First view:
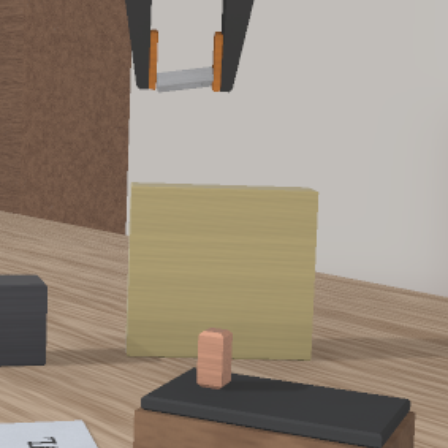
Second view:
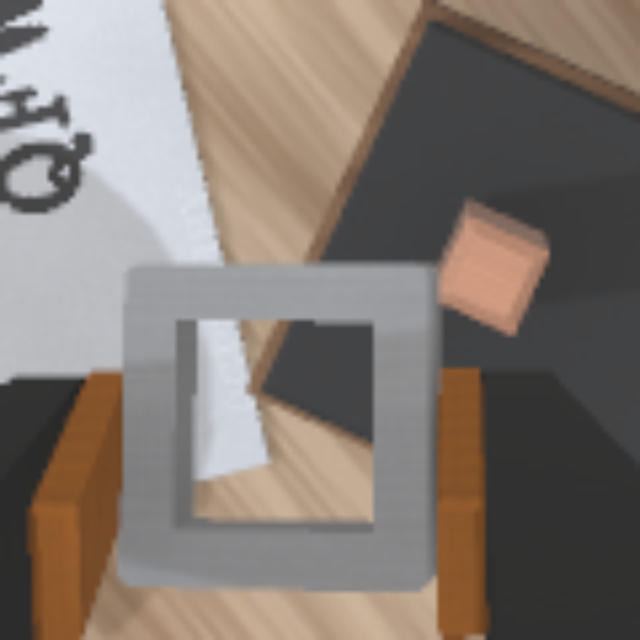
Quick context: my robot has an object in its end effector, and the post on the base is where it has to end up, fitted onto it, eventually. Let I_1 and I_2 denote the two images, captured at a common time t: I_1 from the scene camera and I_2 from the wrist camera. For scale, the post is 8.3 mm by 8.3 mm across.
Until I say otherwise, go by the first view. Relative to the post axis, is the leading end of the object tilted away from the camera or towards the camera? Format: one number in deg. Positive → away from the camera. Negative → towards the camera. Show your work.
If it were straight, the object would be seen about 91° from end-on
It's seen about 96° from end-on
Its rear end leans 96 - 91 = 5° away from the camera, so its leading end points towards the camera
So: -5

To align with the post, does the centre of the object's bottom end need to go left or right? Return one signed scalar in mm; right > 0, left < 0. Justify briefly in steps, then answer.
Leading end at (185, 86), post at (215, 330)
Gap along the axis ≈ 76.4 mm
Pushed straight on, it lands at (176, 327)
Its miss has a component of 39.2 px left
Scale that way ≈ 3.15 px/mm
Offset = 39.2 / 3.15 = 12.4 mm
So: 12.4

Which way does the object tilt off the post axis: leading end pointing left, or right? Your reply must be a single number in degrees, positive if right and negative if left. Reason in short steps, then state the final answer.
Leading end at (185, 86)
10 mm back along its center line: (181, 55)
If it were straight, that would be at (186, 54)
The difference has a component of 4.9 px left
At about 3.2 px/mm, that's 4.9 / 3.2 = 1.5 mm
Its rear end leans asin(1.5 / 10) = 9° that way, so its leading end points right
So: 9

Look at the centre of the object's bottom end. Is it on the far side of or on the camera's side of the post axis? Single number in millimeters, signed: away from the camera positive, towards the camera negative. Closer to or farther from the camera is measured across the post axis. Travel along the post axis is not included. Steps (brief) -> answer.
Leading end at (185, 86), post at (215, 330)
Gap along the axis ≈ 76.4 mm
Pushed straight on, it lands at (176, 327)
Its miss has a component of 1.3 px away from the camera
Scale that way ≈ 0.68 px/mm
Offset = 1.3 / 0.68 = 1.9 mm
So: 1.9

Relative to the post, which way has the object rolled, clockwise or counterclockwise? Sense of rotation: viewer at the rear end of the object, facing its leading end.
counterclockwise

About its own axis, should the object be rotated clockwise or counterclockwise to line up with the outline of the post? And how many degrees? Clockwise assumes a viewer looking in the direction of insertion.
25° clockwise
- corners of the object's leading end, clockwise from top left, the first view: (158, 86), (214, 80), (210, 86), (157, 92)
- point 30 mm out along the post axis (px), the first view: (219, 236)
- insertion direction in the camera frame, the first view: [-0.03, 1.00, 0.08]
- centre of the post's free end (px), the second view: (490, 277)
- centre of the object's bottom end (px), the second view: (291, 417)
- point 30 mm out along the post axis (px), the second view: (496, 329)
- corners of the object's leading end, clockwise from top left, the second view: (147, 262), (441, 262), (441, 579), (140, 573)
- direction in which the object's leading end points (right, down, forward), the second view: [0.14, 0.16, 0.98]
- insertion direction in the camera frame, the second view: [-0.01, 0.07, 1.00]
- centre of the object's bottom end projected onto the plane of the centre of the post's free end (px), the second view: (356, 250)
